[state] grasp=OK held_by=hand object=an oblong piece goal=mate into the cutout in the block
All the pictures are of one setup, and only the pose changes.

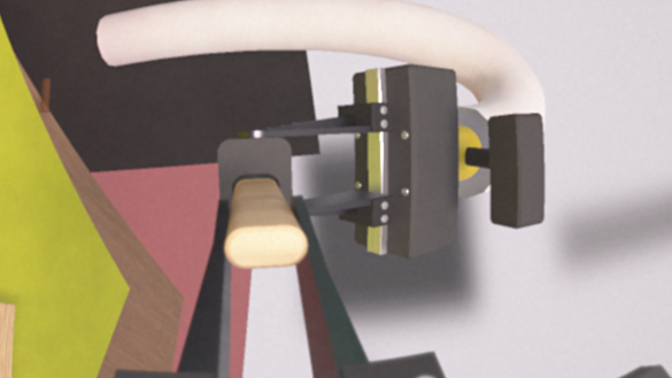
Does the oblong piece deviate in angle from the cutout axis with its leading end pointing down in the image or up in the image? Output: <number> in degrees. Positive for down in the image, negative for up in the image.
0.0

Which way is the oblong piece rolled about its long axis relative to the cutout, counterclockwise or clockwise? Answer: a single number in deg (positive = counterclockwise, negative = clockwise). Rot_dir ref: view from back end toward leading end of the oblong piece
0.0

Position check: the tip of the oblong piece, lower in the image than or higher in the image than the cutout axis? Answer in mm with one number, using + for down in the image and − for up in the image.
0

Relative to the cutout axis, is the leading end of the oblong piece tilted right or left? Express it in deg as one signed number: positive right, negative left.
0.0
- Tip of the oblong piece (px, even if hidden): (256, 189)
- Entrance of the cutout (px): (255, 187)

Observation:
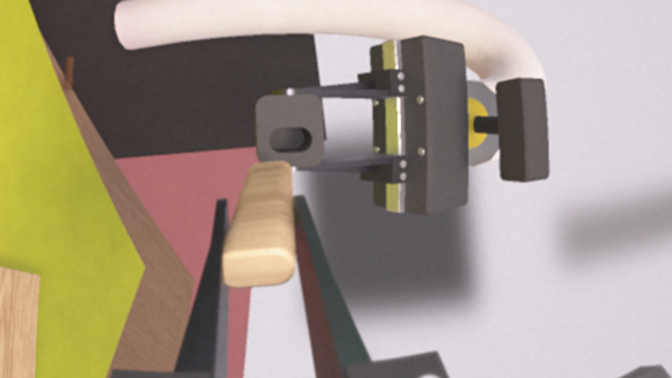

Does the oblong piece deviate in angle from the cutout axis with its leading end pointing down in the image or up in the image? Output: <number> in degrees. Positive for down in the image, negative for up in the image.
-8.1

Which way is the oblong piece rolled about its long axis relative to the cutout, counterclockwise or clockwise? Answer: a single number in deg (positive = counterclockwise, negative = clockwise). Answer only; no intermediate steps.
5.4

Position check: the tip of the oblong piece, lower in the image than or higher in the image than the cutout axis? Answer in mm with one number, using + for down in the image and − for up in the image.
14

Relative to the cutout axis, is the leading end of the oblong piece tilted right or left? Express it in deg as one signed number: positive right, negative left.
5.5
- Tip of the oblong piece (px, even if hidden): (269, 172)
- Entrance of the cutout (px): (290, 140)

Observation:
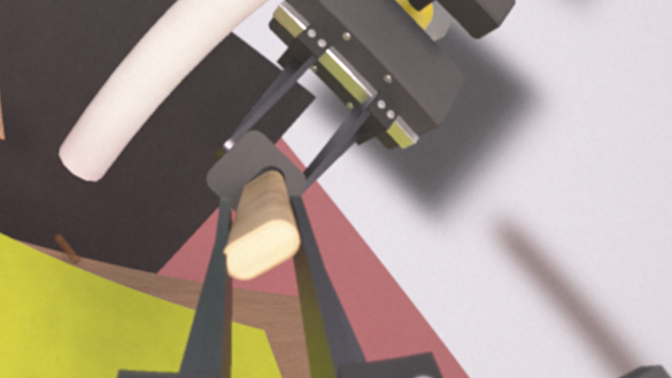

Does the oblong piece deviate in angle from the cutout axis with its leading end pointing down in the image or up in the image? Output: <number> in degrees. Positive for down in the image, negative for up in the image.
-1.0

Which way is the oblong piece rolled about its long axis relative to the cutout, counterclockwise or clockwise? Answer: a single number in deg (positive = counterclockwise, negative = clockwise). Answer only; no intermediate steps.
-13.9

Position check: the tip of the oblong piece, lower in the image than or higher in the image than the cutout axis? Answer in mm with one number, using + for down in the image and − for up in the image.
0

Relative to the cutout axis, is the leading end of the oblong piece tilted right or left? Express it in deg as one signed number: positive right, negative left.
2.2
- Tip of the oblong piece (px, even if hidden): (263, 187)
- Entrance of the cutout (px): (263, 187)

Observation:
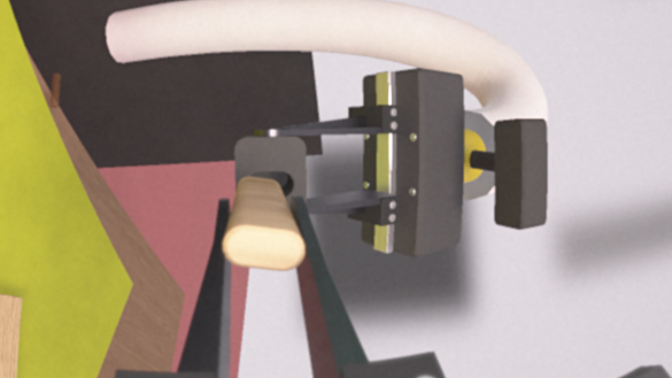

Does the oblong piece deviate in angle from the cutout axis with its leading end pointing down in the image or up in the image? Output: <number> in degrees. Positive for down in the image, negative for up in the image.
-0.4

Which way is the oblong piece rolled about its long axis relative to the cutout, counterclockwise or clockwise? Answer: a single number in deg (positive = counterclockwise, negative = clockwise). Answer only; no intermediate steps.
-8.8

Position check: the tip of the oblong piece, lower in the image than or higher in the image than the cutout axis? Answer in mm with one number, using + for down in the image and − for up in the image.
0

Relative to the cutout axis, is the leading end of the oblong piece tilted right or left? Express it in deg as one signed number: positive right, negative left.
1.1
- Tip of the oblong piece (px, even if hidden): (259, 188)
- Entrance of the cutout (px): (271, 185)
